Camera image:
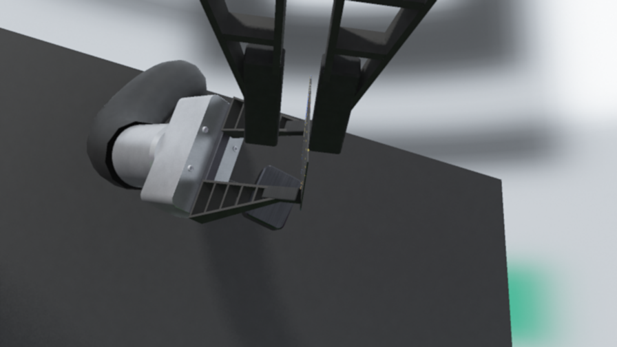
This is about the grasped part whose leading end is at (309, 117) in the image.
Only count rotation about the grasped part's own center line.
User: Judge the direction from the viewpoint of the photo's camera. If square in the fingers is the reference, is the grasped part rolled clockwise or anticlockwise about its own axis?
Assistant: Anticlockwise
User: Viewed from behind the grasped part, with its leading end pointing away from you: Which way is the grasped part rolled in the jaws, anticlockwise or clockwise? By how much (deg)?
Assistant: 14° clockwise
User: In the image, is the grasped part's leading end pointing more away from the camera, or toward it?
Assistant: Toward
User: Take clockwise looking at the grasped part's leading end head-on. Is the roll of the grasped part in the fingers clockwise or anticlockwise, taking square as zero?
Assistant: Anticlockwise
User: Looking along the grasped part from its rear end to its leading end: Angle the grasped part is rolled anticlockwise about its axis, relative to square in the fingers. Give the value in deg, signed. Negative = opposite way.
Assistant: -14
